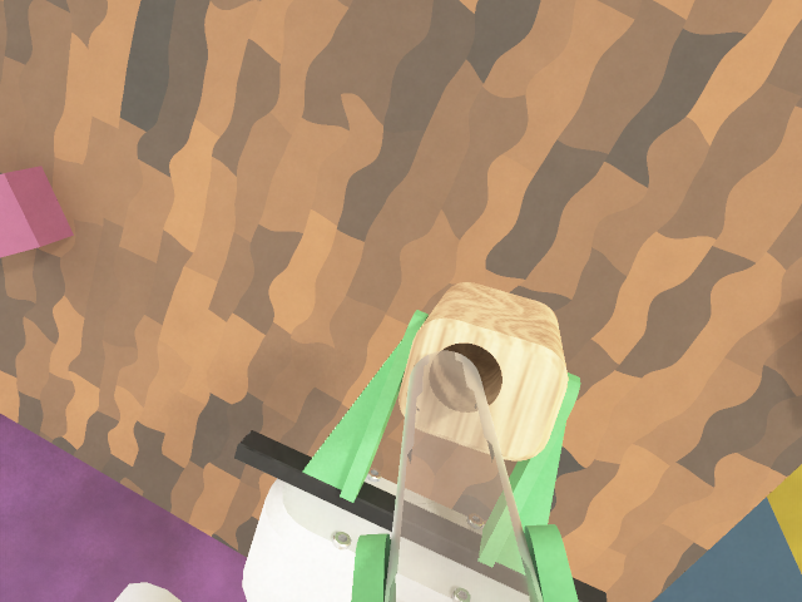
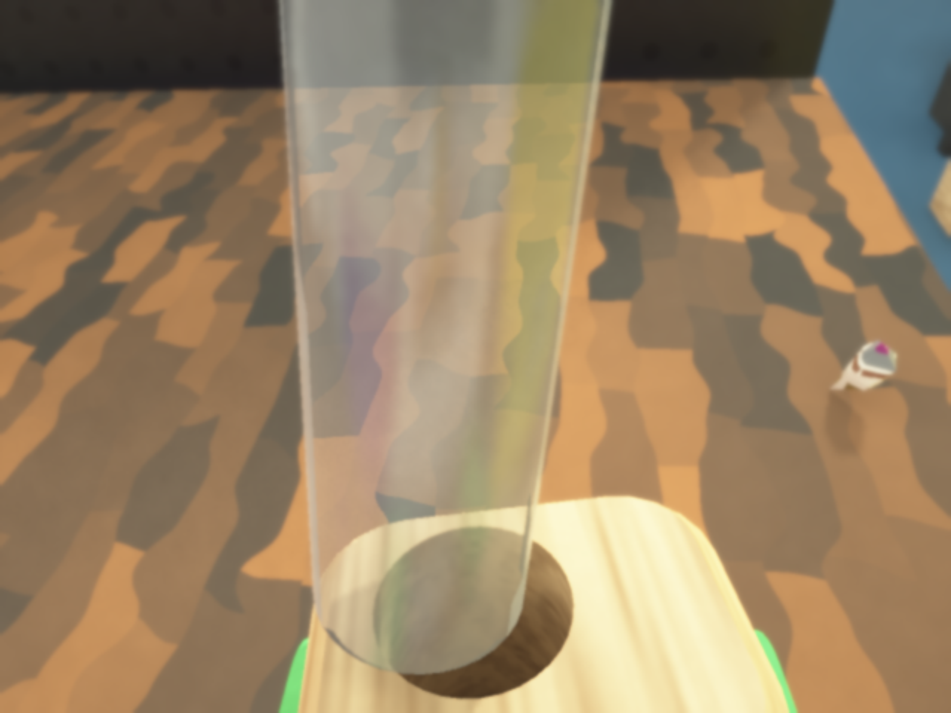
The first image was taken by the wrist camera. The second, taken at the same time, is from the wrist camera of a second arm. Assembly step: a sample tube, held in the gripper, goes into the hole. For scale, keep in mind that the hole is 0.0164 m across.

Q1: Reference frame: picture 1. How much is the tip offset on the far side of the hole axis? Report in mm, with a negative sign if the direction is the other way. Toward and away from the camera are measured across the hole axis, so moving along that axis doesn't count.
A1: 1.6
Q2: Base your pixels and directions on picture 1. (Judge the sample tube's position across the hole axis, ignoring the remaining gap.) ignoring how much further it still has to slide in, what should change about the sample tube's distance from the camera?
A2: make it closer
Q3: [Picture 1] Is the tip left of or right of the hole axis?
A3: Left
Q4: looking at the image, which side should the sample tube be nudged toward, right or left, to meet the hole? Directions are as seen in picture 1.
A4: right
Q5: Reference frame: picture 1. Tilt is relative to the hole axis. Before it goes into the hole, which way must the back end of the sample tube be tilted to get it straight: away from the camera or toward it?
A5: The back end must be tilted 5° away from the camera.
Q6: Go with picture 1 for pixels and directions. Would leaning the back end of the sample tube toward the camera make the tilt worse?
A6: Yes
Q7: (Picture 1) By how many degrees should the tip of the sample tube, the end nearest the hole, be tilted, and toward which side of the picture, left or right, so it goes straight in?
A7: 9° to the right
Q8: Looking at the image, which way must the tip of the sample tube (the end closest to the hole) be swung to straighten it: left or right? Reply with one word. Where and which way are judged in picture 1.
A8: right
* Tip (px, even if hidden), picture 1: (444, 384)
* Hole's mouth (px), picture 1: (465, 378)
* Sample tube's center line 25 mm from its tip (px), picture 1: (448, 430)
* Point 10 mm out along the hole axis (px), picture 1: (460, 394)
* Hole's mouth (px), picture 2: (472, 601)
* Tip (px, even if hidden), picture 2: (419, 591)
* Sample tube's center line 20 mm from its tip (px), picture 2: (430, 363)
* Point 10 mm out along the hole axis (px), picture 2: (461, 515)
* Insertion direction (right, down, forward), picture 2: [0.08, 0.84, 0.54]
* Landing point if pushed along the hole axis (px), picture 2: (425, 622)
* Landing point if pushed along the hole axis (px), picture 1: (447, 378)
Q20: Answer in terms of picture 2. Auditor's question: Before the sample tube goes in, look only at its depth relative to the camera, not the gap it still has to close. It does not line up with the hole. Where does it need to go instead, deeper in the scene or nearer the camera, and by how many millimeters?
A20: Deeper in the scene, 1.1 mm
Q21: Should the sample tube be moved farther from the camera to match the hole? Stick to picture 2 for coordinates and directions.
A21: Yes
